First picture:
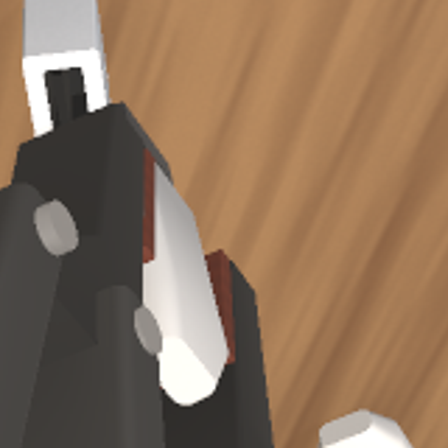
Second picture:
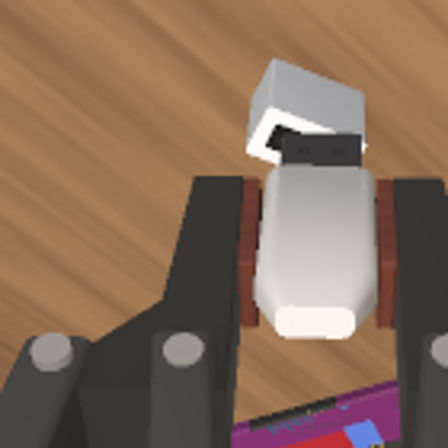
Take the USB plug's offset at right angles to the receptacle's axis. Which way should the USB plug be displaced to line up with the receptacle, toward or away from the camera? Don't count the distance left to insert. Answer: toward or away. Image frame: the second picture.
away

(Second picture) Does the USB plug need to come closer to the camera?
No.

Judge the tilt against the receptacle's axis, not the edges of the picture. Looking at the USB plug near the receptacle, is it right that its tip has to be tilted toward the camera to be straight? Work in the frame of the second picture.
Yes

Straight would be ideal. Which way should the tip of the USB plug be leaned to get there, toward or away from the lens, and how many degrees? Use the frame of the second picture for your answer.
Toward the lens, 5°

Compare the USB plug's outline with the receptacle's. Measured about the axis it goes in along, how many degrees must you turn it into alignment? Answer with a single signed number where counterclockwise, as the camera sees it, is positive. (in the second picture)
-24 degrees

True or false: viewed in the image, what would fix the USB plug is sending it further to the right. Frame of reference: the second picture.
False

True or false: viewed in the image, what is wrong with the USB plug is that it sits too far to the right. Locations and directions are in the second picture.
True

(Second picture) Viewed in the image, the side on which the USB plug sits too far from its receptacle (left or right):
Right
